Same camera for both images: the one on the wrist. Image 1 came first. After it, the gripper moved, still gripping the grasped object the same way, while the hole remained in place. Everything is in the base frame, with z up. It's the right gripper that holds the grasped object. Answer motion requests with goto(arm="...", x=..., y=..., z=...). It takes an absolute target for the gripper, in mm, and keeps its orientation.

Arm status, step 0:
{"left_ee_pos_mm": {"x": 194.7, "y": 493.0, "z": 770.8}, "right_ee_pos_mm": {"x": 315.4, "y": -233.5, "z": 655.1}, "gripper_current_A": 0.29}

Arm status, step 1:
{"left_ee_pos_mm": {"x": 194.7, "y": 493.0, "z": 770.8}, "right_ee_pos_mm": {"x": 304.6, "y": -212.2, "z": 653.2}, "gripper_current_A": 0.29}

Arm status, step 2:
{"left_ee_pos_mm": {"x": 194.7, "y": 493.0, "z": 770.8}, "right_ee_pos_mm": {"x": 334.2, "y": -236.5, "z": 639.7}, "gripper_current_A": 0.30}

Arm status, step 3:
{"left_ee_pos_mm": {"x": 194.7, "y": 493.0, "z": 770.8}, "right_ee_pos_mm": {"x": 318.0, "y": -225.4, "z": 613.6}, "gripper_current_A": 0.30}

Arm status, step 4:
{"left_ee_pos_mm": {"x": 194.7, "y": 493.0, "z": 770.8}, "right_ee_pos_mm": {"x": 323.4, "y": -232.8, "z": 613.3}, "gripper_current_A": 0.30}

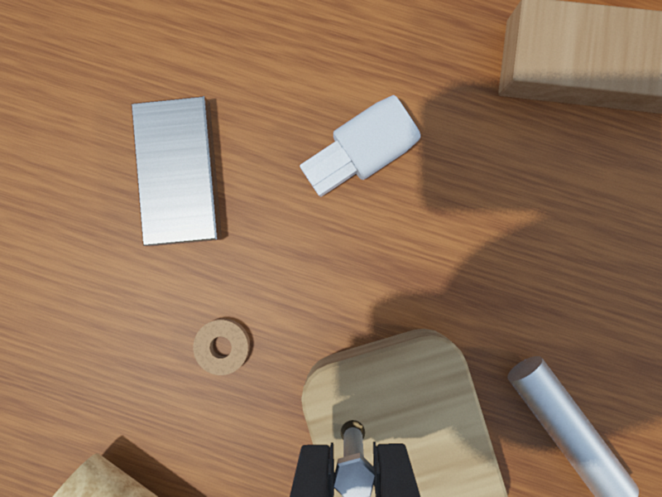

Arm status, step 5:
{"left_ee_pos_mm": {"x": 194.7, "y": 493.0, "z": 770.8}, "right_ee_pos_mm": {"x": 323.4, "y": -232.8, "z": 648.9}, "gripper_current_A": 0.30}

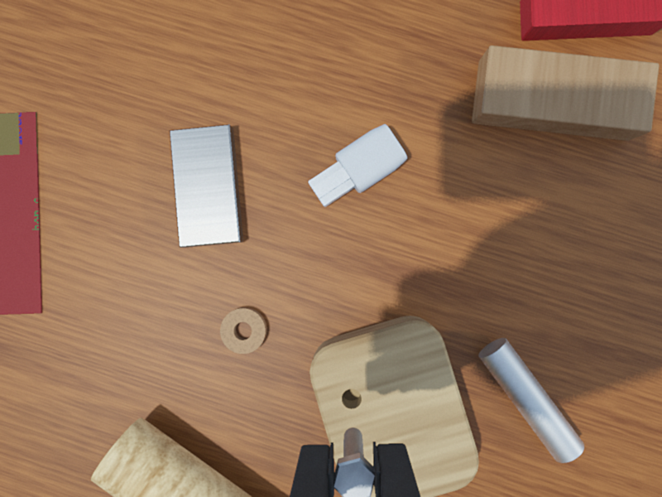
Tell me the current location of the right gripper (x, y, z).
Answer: {"x": 323.4, "y": -232.8, "z": 648.9}
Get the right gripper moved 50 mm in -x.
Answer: goto(arm="right", x=273.4, y=-232.8, z=648.9)
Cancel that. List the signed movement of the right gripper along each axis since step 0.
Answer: {"x": 8.0, "y": 0.7, "z": -6.2}
